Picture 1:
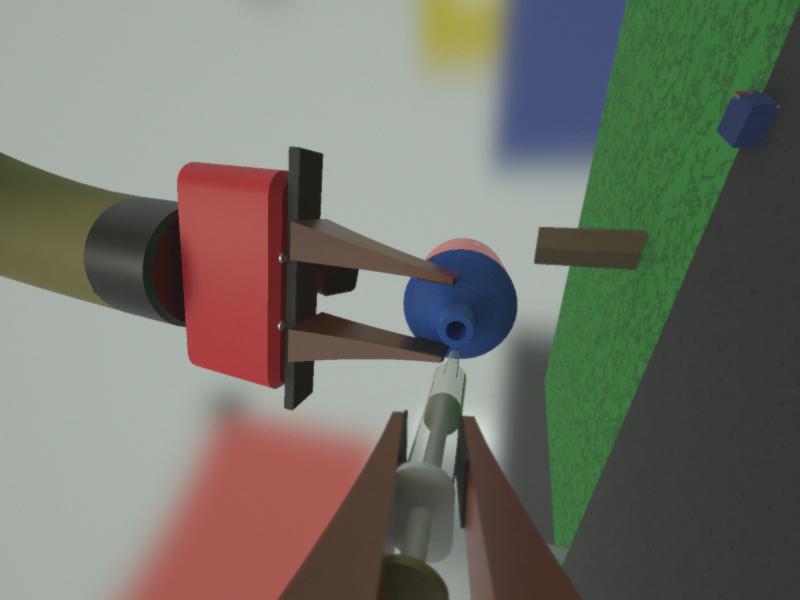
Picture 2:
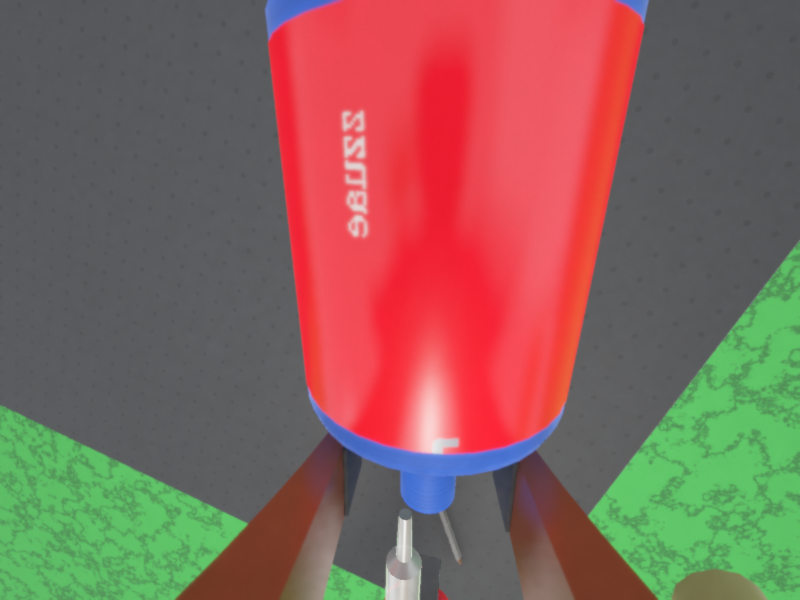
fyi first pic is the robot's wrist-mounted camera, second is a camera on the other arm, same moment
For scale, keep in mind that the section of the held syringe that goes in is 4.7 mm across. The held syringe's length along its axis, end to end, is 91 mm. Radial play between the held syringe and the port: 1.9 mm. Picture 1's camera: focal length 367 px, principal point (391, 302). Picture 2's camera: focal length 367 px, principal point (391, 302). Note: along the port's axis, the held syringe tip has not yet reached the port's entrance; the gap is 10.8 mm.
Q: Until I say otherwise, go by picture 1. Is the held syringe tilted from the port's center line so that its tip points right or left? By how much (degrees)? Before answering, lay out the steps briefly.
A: Tip at (454, 354)
50 mm back along its center line: (438, 432)
If it were straight, that would be at (447, 431)
The difference has a component of 8.6 px left
At about 4.01 px/mm, that's 8.6 / 4.01 = 2.1 mm
Its rear end leans asin(2.1 / 50) = 2° that way, so its tip points right
So: right, 2 degrees

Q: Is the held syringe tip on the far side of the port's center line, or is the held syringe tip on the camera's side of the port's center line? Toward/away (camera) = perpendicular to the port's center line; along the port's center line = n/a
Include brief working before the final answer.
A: Picture 1: tip at (454, 354), port at (456, 330)
Picture 2: tip at (405, 514), port at (427, 490)
Let g be the gap along the axis, d the offset away from picture 1's camera, and s the offset to the right in picture 1
s ≈ 0.3 mm
In picture 1 it looks 9.2 mm out along the axis: 0.33 g + 0.95 d = 9.2
In picture 2 it looks 6.7 mm out along the axis: 0.65 g - 0.03 d - 0.76 s = 6.7
Solving: g = 10.9 mm, d = 5.9 mm
So: far side

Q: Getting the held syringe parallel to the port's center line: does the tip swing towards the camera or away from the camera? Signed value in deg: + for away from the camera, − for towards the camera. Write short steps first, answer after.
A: Tip at (454, 354)
50 mm back along its center line: (438, 432)
If it were straight, that would be at (447, 431)
The difference has a component of 2.7 px away from the camera
At about 3.45 px/mm, that's 2.7 / 3.45 = 0.8 mm
Its rear end leans asin(0.8 / 50) = 1° that way, so its tip points towards the camera
So: 1
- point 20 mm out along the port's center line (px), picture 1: (454, 349)
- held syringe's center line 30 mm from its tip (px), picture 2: (402, 585)
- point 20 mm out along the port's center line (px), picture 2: (425, 540)
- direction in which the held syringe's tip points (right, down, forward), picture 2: [0.01, -0.94, -0.34]
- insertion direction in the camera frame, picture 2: [-0.01, -0.93, -0.38]
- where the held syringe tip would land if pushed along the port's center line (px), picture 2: (405, 486)
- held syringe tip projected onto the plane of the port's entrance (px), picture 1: (455, 344)
